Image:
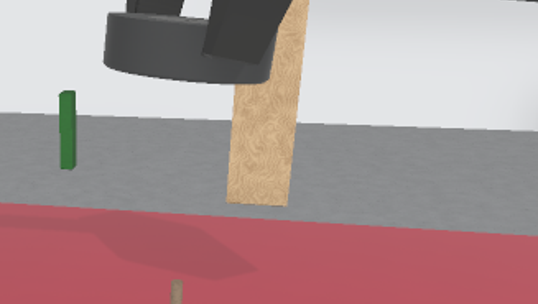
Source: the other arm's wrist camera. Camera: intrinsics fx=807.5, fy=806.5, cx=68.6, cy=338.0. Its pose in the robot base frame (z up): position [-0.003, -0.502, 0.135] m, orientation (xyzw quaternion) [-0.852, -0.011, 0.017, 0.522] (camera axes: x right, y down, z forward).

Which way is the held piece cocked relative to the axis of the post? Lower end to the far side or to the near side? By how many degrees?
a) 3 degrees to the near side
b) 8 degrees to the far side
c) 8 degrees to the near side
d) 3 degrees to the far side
a
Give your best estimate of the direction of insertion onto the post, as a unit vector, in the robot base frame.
[0.00, 0.00, -1.00]
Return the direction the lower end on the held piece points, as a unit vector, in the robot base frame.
[-0.10, -0.05, -0.99]
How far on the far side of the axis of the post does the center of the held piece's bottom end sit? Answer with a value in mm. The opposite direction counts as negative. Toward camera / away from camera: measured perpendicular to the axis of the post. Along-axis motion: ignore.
1
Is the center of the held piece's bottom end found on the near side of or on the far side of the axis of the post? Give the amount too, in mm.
far side, 1 mm
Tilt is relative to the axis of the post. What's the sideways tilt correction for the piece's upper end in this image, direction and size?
Left, 5°
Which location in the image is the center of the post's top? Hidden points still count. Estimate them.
(177, 281)
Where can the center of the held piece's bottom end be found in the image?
(185, 72)
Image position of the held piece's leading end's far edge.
(185, 64)
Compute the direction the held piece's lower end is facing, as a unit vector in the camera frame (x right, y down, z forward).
[-0.08, 0.91, 0.41]
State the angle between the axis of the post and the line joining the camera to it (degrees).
67 degrees
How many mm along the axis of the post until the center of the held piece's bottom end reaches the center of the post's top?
61 mm
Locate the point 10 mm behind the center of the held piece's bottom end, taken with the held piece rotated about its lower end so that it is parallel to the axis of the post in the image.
(186, 33)
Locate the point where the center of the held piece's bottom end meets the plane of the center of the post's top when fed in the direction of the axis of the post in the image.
(175, 279)
